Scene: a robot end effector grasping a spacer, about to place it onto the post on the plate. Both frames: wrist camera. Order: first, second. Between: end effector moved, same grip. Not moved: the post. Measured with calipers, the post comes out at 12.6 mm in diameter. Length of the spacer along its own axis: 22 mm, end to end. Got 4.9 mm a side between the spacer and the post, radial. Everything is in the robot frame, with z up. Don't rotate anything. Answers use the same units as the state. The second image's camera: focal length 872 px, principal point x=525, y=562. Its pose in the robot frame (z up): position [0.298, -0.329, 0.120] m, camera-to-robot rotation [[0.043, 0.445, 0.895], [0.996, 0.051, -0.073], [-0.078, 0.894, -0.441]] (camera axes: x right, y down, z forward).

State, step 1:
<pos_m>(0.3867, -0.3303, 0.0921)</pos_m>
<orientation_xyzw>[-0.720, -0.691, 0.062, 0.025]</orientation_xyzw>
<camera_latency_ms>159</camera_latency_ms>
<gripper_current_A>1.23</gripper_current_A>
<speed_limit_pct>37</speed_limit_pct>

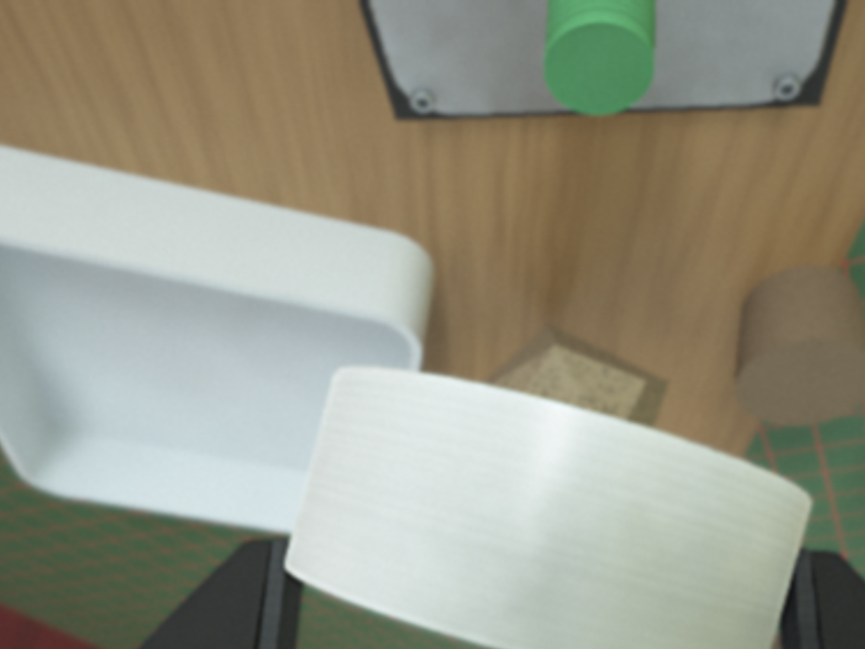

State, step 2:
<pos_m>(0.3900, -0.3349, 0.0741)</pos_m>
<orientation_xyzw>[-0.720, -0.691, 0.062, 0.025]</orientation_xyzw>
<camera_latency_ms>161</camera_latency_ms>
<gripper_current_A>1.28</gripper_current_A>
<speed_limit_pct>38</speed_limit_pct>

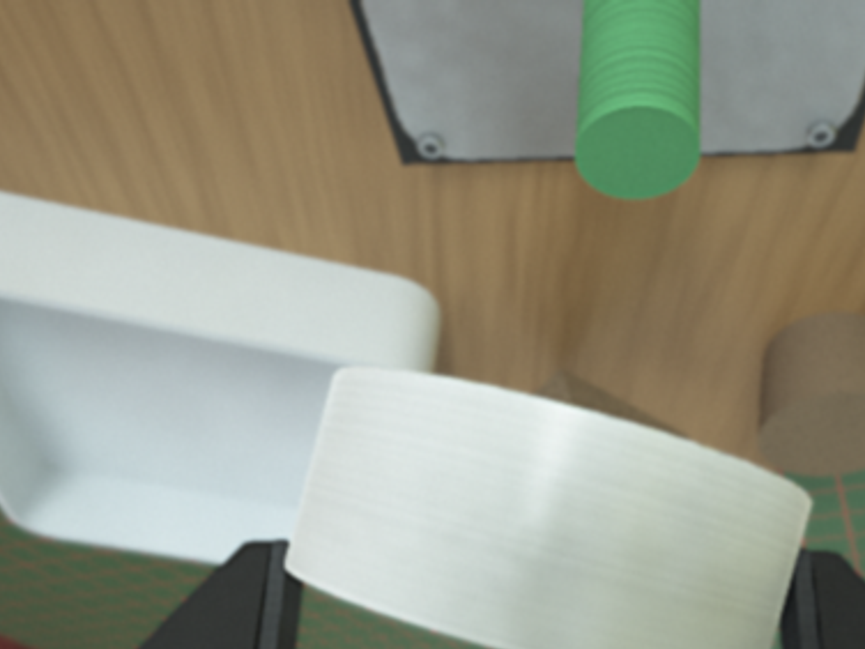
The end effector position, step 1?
(0.3867, -0.3303, 0.0921)

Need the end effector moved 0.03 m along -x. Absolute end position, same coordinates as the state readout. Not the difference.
(0.3600, -0.3349, 0.0741)

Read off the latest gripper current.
1.28 A
